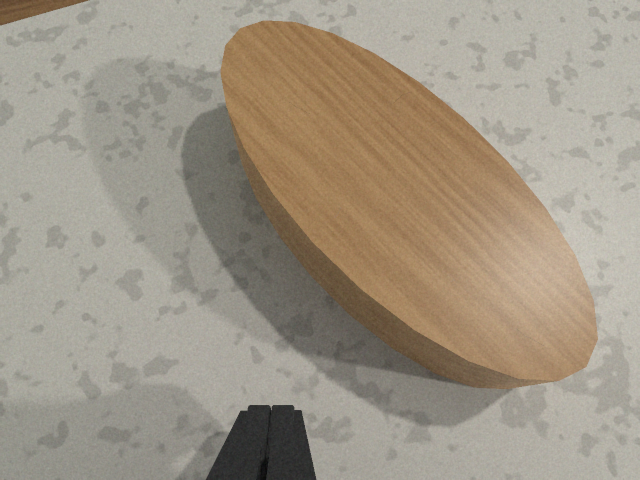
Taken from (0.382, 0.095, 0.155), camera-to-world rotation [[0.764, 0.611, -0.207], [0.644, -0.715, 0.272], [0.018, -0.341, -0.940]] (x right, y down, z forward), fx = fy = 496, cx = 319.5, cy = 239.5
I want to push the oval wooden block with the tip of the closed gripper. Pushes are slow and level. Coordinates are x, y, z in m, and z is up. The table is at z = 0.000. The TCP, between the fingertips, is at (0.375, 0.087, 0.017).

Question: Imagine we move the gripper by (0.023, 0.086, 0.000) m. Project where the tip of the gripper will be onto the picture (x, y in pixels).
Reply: (521, 243)

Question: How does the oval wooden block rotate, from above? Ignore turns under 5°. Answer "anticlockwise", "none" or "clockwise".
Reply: anticlockwise
